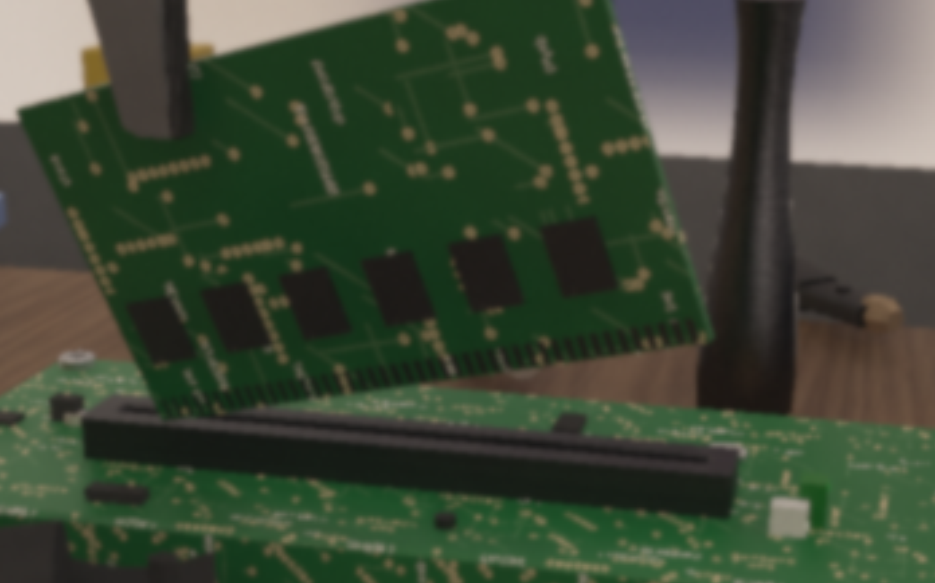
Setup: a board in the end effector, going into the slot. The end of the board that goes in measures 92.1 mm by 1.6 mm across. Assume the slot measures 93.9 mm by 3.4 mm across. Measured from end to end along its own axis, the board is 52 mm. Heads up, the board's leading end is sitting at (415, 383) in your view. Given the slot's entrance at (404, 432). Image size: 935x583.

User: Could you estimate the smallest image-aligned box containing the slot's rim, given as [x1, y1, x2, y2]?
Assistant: [120, 404, 704, 462]
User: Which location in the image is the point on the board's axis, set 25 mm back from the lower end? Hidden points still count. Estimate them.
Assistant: (352, 224)
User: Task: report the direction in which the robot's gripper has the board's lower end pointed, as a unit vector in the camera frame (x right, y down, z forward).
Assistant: [0.32, 0.84, 0.44]
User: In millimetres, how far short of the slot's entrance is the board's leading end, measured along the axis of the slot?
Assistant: 12.8 mm
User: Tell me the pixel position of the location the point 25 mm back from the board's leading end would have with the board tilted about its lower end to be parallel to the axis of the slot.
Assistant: (414, 210)
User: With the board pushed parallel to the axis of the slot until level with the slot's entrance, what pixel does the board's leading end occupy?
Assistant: (416, 466)
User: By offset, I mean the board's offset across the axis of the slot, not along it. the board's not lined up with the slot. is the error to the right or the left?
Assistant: to the right
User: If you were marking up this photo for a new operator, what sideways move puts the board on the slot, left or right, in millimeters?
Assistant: Left, 1.8 mm
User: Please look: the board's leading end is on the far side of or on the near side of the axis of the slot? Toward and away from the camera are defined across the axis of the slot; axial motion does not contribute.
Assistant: near side
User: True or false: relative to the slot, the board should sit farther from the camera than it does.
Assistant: True
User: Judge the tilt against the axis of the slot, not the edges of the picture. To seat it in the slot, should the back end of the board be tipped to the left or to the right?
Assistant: right
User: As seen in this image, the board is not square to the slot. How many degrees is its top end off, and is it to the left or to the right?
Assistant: 20 degrees, to the left
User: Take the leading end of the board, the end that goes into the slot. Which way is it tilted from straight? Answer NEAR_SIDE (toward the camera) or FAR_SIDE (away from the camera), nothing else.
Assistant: FAR_SIDE
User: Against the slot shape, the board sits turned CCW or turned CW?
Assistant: CW
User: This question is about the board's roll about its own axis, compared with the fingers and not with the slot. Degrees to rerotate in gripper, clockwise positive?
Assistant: -9°
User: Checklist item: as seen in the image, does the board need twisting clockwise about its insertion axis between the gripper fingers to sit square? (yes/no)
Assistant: No
